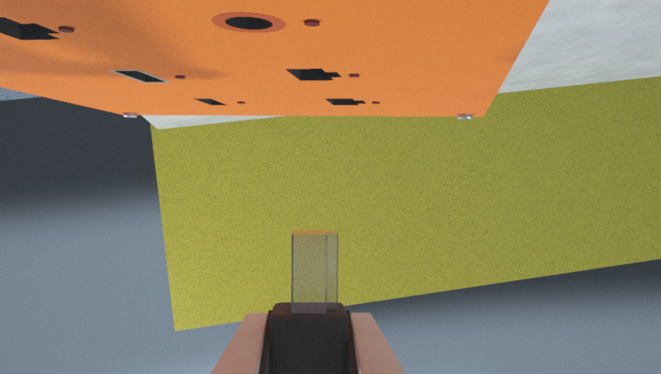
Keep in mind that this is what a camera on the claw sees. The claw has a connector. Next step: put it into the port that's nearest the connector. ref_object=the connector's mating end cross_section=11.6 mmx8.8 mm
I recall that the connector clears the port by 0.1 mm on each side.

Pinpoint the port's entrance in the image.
(310, 74)
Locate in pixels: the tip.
(309, 231)
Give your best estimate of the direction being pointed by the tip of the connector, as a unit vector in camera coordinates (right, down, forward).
[0.01, -1.00, 0.01]
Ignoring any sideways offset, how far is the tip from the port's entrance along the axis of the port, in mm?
30 mm
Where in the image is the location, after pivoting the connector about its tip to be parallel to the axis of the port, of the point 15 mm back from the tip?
(307, 308)
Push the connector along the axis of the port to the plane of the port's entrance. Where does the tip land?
(313, 77)
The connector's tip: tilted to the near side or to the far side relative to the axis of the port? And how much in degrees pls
1 degree to the far side
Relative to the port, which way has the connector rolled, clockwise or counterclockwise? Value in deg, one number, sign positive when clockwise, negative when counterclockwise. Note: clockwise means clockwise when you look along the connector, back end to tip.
13
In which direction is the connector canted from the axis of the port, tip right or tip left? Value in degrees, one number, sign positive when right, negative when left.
-1
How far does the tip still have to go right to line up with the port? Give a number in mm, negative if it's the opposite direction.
-1
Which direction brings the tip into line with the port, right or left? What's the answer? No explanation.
left
